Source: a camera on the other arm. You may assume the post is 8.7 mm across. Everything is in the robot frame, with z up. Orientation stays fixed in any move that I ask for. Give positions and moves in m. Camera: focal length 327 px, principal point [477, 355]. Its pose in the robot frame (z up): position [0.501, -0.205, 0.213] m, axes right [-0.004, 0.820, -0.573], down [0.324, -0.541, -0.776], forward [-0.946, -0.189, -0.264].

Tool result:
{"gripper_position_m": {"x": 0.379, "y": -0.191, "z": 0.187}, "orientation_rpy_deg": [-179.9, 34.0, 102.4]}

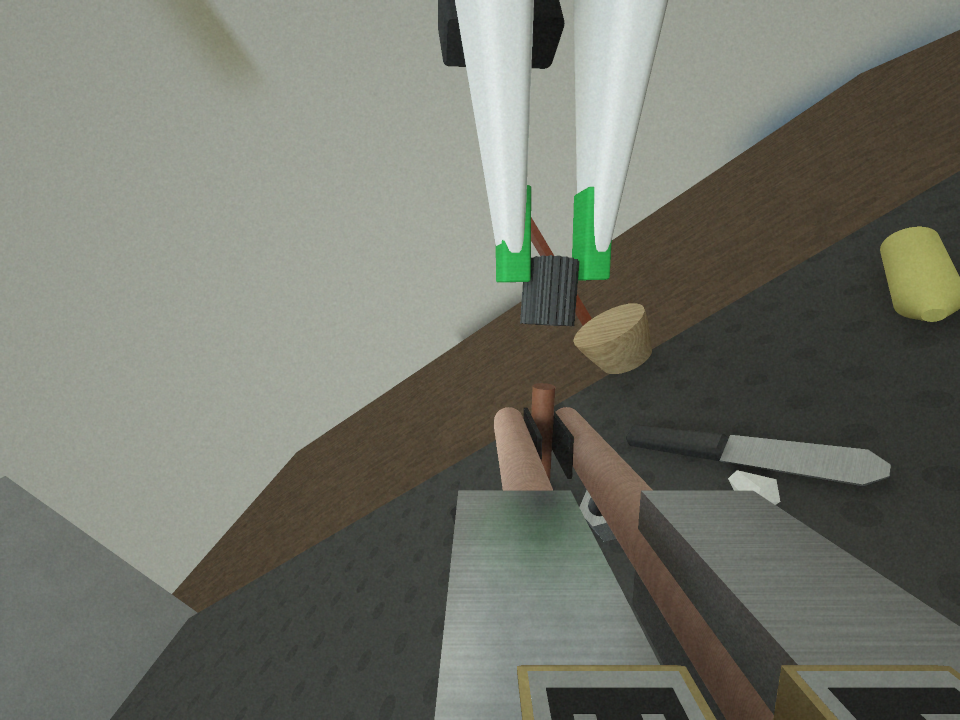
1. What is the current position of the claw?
{"x": 0.379, "y": -0.191, "z": 0.187}
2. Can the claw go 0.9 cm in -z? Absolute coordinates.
{"x": 0.379, "y": -0.191, "z": 0.178}
